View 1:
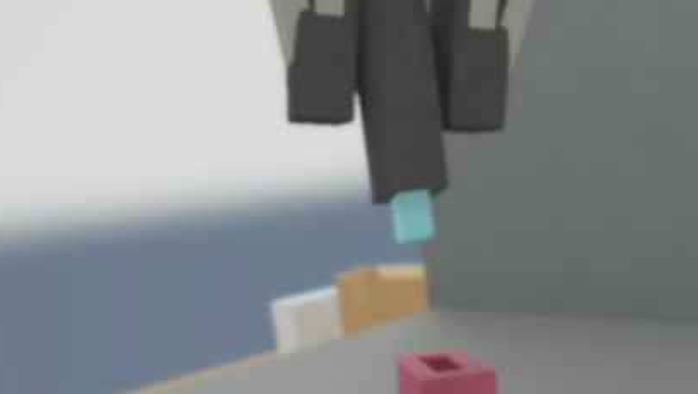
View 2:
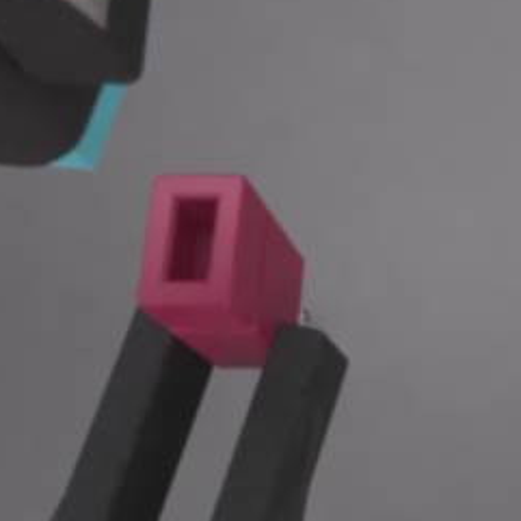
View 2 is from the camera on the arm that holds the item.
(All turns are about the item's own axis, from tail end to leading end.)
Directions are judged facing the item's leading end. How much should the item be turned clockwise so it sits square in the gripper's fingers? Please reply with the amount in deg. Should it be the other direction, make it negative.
7.5
